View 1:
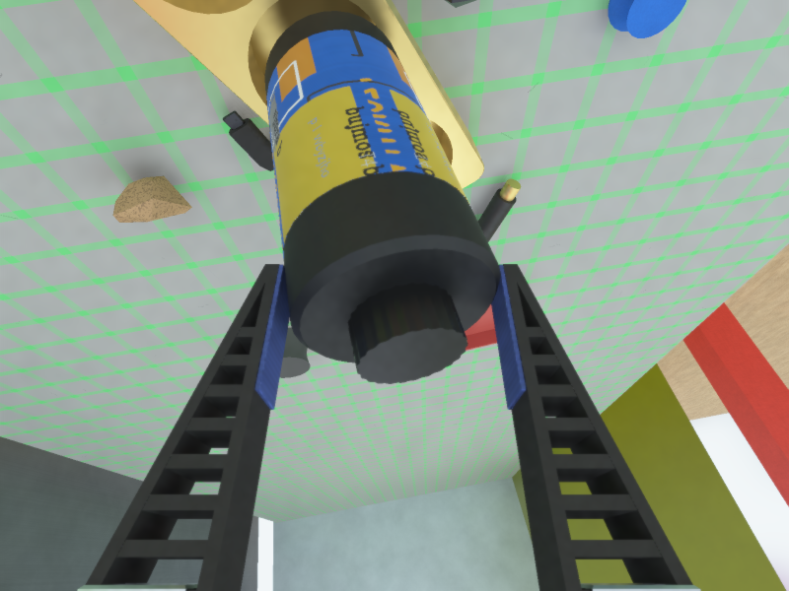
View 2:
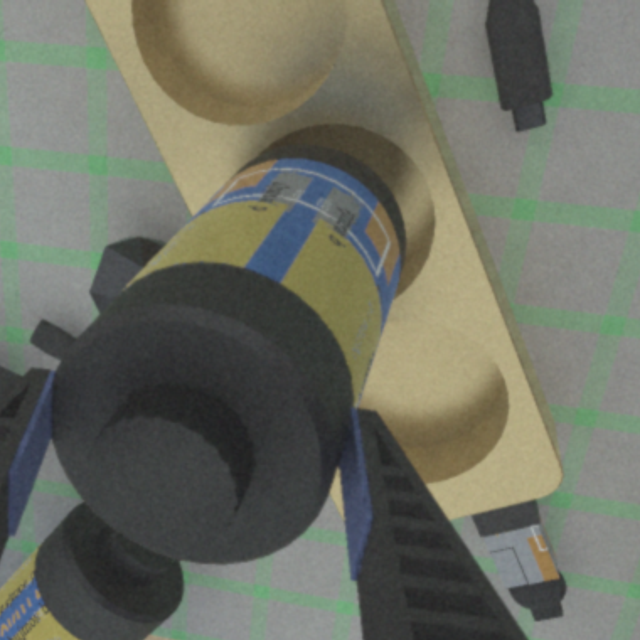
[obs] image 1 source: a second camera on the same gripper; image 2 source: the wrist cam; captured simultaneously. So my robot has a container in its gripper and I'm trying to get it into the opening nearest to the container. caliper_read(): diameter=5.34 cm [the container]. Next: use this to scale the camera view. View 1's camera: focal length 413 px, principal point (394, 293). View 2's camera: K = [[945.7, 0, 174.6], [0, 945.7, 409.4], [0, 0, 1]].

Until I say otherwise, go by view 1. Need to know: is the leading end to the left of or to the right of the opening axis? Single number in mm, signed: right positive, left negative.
4.9
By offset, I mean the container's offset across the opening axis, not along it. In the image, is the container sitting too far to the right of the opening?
Yes
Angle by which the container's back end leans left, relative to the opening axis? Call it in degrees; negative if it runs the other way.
-4
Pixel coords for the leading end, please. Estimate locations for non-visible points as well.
(334, 84)
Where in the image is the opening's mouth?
(320, 71)
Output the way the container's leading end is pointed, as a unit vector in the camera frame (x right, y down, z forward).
[-0.23, -0.80, 0.55]
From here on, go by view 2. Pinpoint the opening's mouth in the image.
(330, 226)
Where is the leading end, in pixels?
(307, 241)
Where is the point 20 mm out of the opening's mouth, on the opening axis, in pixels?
(322, 251)
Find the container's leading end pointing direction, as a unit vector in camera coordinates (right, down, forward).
[0.31, -0.48, 0.82]
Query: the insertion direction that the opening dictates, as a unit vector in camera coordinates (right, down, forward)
[0.25, -0.49, 0.83]
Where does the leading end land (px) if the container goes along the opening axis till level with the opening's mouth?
(313, 225)
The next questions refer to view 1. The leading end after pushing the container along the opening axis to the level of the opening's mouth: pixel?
(332, 68)
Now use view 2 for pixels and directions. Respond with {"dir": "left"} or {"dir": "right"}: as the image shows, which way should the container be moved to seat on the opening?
{"dir": "right"}
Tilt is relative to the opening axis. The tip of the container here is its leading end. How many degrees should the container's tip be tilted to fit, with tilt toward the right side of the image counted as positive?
-4°
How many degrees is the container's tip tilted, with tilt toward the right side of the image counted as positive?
4°
